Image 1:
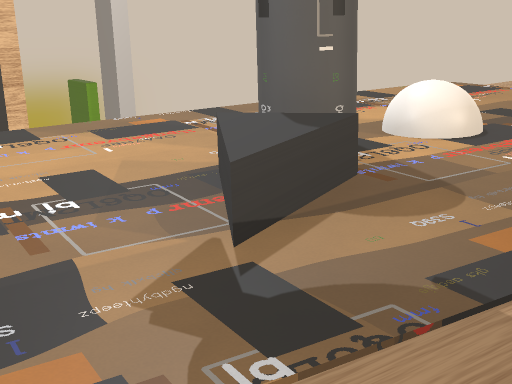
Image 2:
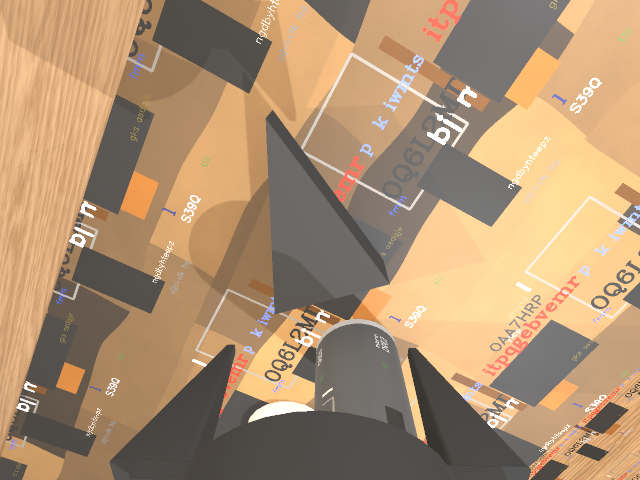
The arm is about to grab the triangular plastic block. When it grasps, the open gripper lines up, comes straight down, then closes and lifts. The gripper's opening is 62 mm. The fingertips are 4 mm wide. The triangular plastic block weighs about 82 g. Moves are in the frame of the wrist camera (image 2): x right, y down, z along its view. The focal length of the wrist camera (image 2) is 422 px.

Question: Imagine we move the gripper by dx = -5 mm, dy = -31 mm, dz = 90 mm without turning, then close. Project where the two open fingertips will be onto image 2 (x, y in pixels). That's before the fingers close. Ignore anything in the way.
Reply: (257, 254) and (366, 255)

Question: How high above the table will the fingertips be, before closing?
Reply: 7 mm

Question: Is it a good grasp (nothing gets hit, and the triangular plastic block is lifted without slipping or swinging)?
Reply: No
